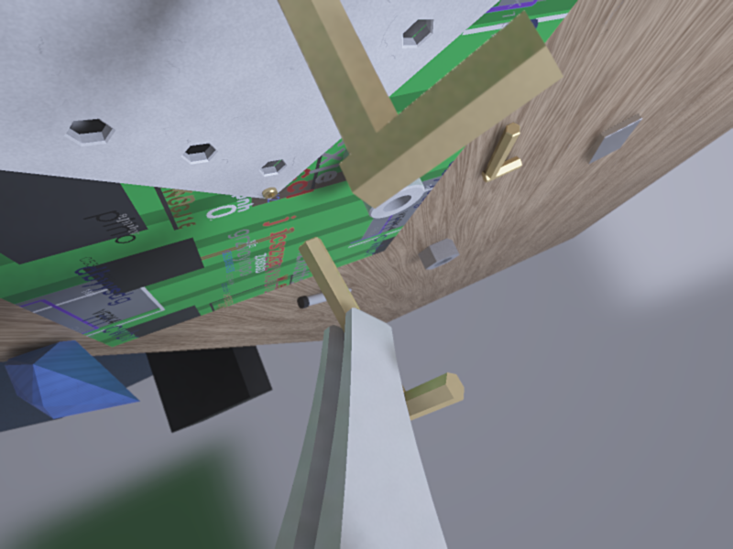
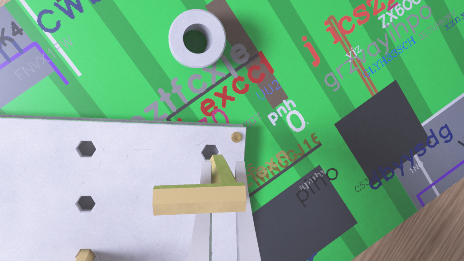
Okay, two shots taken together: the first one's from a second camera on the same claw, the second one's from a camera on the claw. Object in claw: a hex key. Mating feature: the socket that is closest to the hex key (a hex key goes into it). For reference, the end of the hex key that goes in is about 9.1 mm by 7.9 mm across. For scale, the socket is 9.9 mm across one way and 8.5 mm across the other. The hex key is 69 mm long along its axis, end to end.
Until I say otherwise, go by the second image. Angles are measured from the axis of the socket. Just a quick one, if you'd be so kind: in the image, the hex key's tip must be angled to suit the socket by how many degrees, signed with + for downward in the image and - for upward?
-5°

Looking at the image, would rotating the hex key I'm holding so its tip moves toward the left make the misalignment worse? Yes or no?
No

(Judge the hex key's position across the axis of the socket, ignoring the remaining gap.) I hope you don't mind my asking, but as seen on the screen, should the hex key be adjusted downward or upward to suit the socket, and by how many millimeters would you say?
Downward, 2.0 mm

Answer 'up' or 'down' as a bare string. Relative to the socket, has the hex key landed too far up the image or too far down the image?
up
